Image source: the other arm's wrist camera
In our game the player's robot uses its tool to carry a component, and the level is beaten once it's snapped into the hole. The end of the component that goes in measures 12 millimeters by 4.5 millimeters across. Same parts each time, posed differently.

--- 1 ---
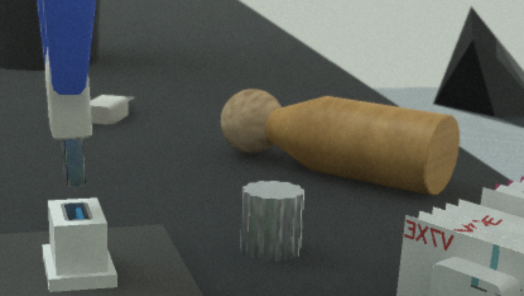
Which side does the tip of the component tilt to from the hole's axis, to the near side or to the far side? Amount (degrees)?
1° to the near side

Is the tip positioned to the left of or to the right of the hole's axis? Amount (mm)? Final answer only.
0.2 mm left

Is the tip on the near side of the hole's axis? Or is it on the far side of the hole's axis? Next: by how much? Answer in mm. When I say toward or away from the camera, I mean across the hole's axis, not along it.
2.0 mm to the far side

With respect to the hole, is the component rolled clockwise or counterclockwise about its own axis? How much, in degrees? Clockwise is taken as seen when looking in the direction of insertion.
0°

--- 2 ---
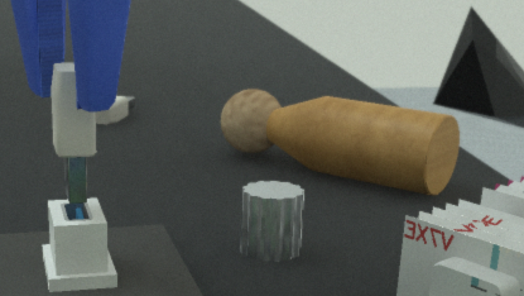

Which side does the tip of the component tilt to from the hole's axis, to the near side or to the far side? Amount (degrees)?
0°

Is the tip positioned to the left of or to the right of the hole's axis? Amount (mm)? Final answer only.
0.0 mm

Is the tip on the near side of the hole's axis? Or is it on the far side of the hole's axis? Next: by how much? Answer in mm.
0.2 mm to the near side

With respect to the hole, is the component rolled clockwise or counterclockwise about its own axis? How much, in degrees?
0°

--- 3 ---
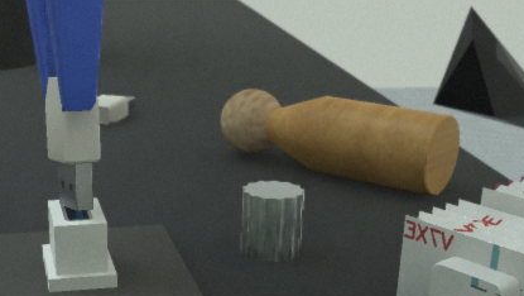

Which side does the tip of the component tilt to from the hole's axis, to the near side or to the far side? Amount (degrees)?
9° to the near side

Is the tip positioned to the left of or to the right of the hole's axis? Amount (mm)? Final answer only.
0.0 mm

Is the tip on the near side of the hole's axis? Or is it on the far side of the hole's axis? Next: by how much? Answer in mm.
0.0 mm

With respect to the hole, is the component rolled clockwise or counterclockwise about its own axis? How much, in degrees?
17° counterclockwise

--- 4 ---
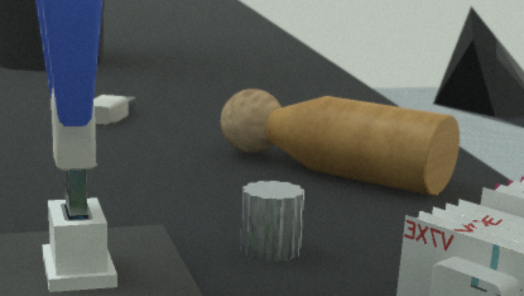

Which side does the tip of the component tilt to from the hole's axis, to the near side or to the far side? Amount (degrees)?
0°

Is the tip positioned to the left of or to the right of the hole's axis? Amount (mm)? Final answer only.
0.0 mm

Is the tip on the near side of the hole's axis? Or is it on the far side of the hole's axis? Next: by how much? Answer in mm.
0.0 mm

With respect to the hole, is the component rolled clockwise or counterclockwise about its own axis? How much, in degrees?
0°

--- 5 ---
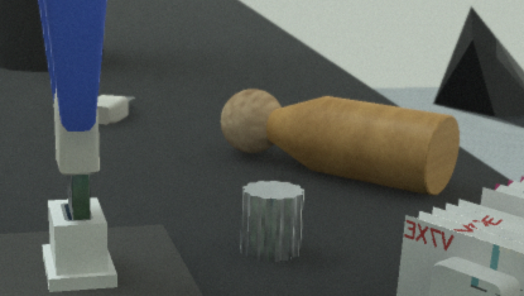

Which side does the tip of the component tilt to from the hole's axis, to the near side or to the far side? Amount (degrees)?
1° to the far side

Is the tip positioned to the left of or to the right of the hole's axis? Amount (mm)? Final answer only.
0.7 mm right

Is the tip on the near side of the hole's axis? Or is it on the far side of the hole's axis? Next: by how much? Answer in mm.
2.8 mm to the near side

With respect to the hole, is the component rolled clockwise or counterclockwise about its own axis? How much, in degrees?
0°

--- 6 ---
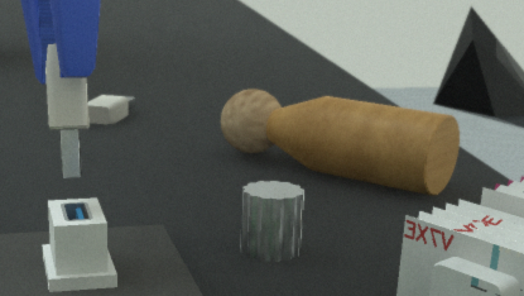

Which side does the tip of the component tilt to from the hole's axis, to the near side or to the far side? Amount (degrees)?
15° to the near side

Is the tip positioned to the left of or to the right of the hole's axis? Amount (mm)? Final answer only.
0.7 mm left

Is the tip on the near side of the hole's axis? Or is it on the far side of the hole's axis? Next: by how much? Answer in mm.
2.9 mm to the far side

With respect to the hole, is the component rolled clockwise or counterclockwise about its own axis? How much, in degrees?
7° clockwise
